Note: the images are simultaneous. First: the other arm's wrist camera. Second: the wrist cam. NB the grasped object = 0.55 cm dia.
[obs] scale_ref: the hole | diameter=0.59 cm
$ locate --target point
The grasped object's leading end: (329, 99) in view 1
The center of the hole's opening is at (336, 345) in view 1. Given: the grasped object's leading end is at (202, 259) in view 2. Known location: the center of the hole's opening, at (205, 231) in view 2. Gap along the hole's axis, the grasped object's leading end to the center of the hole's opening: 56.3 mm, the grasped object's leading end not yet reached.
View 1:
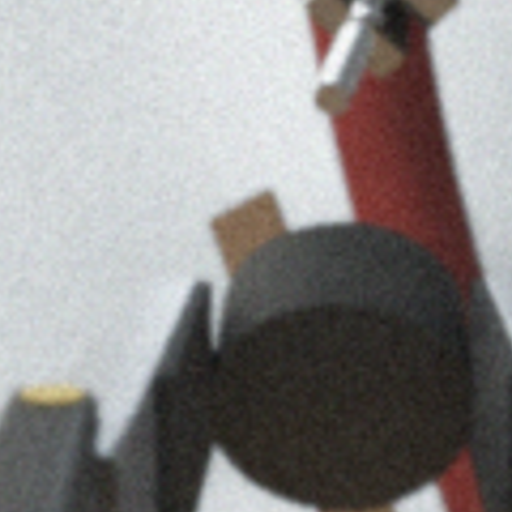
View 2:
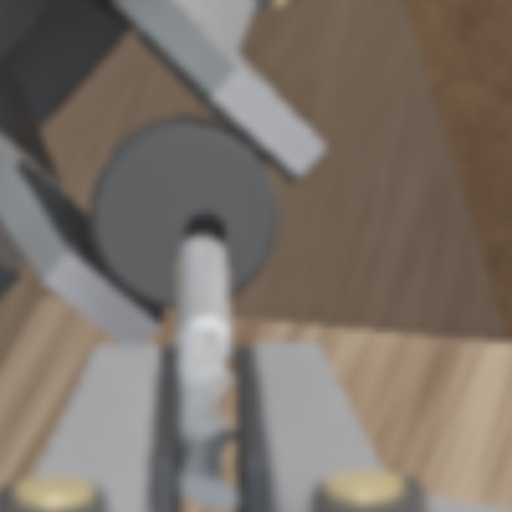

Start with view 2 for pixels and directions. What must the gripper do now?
Swing the grasped object's tail end 9.8° up in the image, pivoting on its leading end. Shift the grasped object 0.5 mm right and 3.9 mm down in the image. Then slide it straight in.
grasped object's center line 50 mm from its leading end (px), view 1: (373, 3)
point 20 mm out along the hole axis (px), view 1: (340, 252)
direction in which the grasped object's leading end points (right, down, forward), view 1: [-0.15, 0.25, -0.96]
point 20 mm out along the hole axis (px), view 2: (205, 250)
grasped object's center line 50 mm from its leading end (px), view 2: (206, 427)
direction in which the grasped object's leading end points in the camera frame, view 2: [0.02, -0.15, 0.99]
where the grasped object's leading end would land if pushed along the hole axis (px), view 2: (201, 204)
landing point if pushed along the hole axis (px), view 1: (313, 323)
